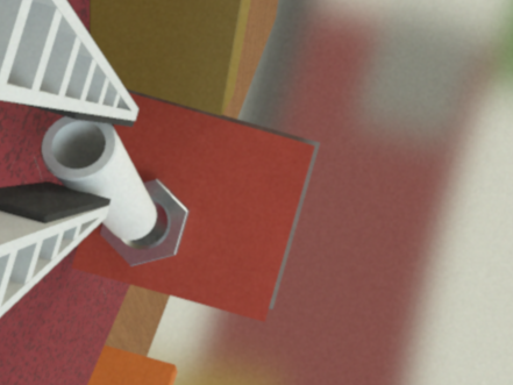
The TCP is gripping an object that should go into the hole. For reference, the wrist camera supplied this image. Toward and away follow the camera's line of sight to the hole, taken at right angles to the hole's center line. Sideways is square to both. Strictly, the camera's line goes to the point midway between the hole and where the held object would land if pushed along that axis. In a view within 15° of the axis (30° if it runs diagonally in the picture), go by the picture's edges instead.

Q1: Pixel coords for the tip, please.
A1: (132, 216)
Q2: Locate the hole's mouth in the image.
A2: (143, 222)
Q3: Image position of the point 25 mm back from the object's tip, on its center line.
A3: (120, 200)
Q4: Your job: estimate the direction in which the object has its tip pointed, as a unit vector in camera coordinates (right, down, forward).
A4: [-0.15, 0.35, 0.92]
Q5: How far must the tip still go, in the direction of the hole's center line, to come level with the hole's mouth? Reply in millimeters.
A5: 27.7 mm
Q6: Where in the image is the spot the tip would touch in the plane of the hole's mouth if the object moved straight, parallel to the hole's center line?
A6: (152, 208)
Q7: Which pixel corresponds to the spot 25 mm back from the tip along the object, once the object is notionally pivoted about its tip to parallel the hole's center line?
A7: (108, 225)
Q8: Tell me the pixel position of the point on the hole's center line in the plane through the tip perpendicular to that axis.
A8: (122, 232)
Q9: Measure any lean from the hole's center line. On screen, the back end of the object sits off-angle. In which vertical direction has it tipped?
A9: Up
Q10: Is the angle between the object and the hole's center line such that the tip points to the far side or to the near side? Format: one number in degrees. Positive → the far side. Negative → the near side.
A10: 15
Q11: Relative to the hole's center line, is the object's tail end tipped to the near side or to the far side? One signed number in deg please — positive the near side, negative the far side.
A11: 15
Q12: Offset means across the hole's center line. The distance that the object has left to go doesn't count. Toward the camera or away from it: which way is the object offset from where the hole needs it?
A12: Toward
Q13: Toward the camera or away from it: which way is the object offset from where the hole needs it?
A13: Toward
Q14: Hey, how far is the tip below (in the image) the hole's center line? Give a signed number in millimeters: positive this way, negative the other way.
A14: -4.0
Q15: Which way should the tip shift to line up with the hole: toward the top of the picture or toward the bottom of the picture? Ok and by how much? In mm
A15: 4.0 mm down
